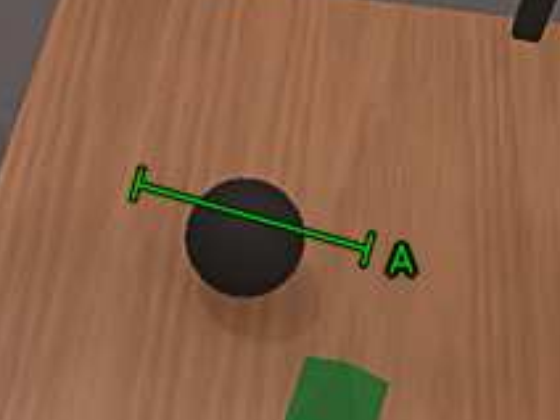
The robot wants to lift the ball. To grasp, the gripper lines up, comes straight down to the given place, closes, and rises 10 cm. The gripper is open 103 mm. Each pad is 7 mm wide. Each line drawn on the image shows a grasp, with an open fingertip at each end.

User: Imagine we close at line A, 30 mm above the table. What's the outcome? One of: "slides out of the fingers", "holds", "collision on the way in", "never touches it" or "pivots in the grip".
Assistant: holds
